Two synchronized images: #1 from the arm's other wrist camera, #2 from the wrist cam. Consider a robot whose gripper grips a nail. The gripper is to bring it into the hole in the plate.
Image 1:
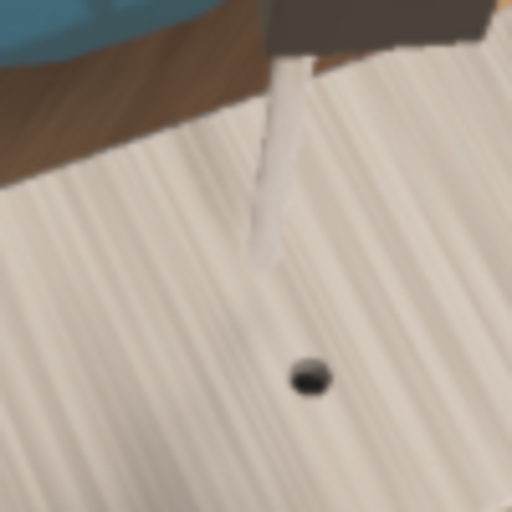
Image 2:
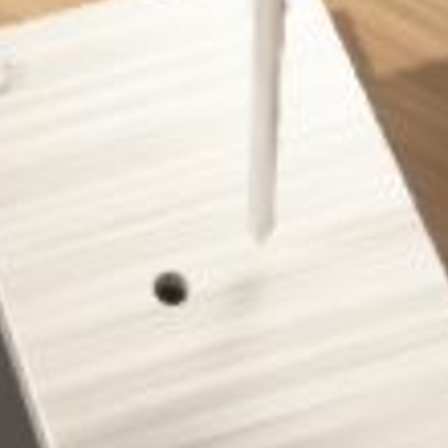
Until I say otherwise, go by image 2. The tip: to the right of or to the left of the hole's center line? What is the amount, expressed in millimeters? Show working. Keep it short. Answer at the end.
Tip at [259, 244], hole at [171, 288]
Gap along the axis ≈ 2.5 mm
Pushed straight in, it lands at [256, 255]
Its miss has a component of 77.7 px right
Scale that way ≈ 10.8 px/mm
Offset = 77.7 / 10.8 = 7.2 mm
So: Right, 7.2 mm

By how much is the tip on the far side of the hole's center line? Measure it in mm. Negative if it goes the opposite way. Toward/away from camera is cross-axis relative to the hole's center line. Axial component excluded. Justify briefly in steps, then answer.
Image 2: tip at [259, 244], hole at [171, 288]
Image 1: tip at [258, 274], hole at [310, 377]
Let g be the gap along the axis, d the offset away from image 2's camera, and s the offset to the right in image 2
s ≈ 7.2 mm
In image 2 it looks 5.2 mm out along the axis: 0.41 g + 0.91 d - 0.04 s = 5.2
In image 1 it looks 7.0 mm out along the axis: 0.41 g - 0.11 d + 0.9 s = 7.0
Solving: g = 2.6 mm, d = 4.9 mm
So: +4.9

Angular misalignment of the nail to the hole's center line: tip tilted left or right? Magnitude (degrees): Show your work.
Tip at [259, 244]
30 mm back along its center line: [266, 80]
If it were straight, that would be at [295, 85]
The difference has a component of 29.6 px left
At about 12.6 px/mm, that's 29.6 / 12.6 = 2.3 mm
Its tail end leans asin(2.3 / 30) = 4° that way, so its tip points right
So: Right, 4°
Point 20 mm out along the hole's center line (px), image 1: [335, 264]
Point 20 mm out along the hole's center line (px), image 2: [185, 192]
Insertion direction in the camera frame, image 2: [0.01, 0.50, 0.87]
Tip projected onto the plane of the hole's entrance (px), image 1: [256, 288]

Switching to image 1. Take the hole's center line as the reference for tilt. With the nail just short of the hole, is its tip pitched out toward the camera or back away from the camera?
Back away from the camera
